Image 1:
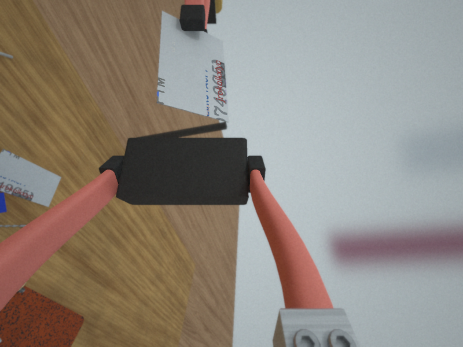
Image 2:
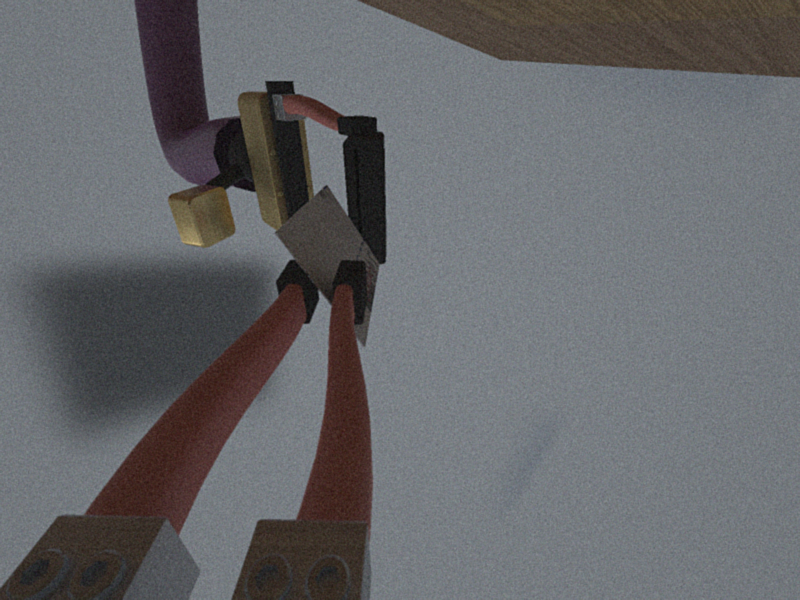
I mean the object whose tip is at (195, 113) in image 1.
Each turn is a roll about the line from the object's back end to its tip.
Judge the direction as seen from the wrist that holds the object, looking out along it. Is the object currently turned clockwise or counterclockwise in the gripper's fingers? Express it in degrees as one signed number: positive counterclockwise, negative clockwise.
31.4

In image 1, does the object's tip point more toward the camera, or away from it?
Toward
